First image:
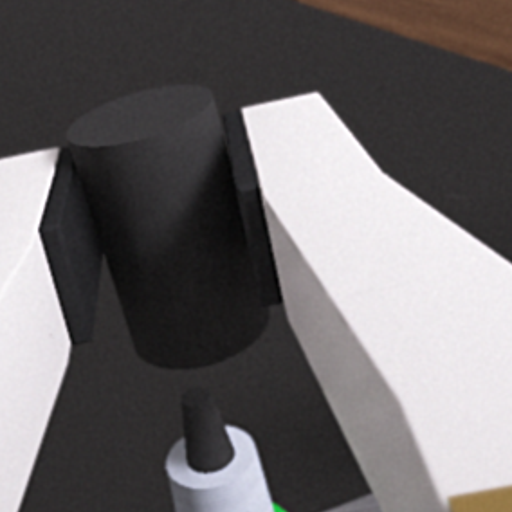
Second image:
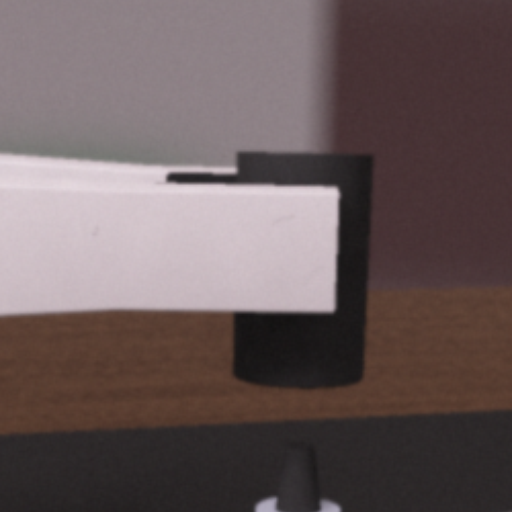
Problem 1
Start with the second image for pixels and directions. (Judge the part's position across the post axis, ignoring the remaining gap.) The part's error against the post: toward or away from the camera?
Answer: Toward

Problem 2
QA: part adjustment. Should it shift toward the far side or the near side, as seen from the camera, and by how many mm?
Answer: Far side, 3.0 mm

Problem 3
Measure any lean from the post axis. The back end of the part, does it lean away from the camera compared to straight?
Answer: Yes
